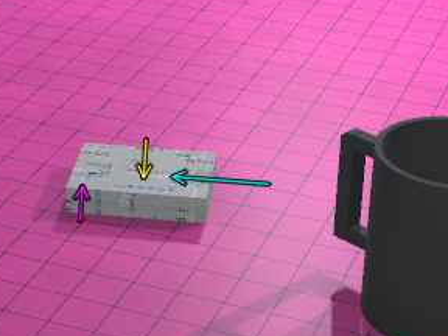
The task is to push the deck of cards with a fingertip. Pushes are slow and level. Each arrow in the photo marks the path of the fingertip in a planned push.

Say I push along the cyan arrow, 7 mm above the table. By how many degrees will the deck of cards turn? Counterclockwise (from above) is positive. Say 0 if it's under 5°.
10
